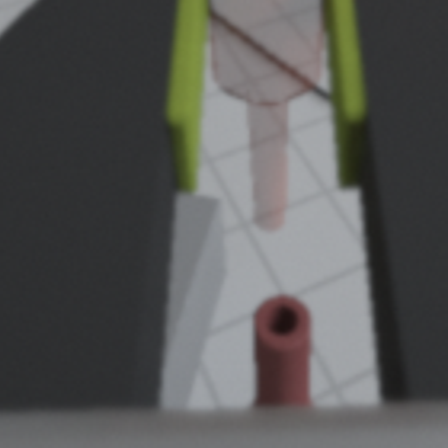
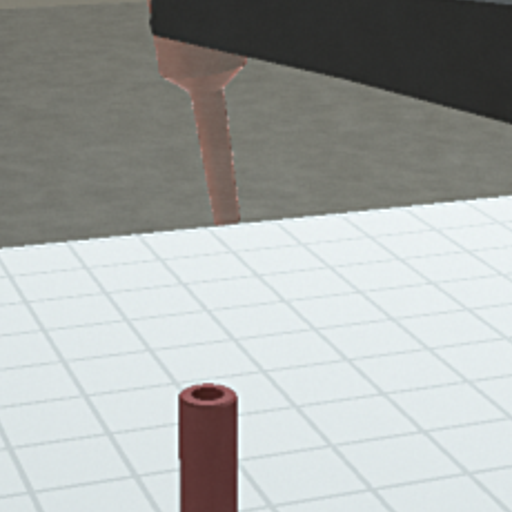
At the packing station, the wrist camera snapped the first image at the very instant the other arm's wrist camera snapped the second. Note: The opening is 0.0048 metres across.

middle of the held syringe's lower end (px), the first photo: [270, 220]
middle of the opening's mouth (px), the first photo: [282, 320]
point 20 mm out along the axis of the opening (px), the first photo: [282, 231]
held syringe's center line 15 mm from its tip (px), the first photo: [268, 119]
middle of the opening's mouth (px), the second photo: [207, 393]
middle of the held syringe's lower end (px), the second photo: [227, 222]
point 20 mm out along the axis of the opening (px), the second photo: [206, 261]
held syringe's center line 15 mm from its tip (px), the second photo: [210, 115]
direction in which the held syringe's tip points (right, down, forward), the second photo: [0.13, 0.93, 0.34]
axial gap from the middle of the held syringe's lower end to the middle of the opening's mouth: 26.2 mm
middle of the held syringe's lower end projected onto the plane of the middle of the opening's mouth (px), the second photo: [228, 399]
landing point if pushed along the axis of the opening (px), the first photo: [271, 341]

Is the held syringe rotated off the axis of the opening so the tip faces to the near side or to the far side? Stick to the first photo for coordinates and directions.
near side

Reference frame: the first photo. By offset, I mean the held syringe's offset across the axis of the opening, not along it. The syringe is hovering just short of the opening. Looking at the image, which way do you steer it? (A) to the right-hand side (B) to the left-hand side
A

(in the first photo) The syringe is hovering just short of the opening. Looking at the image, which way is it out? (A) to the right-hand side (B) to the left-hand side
B

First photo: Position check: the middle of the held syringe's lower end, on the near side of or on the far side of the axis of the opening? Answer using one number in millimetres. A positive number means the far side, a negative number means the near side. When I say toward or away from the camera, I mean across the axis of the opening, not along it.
-3.1

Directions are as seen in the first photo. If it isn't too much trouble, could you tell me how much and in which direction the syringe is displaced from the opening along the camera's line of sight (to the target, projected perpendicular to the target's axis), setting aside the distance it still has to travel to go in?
3.1 mm toward the camera
